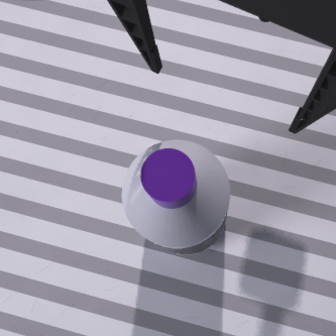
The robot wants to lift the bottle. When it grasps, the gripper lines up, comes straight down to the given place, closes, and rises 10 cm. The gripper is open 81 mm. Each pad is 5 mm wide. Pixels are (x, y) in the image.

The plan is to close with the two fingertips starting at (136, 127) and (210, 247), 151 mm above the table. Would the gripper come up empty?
No
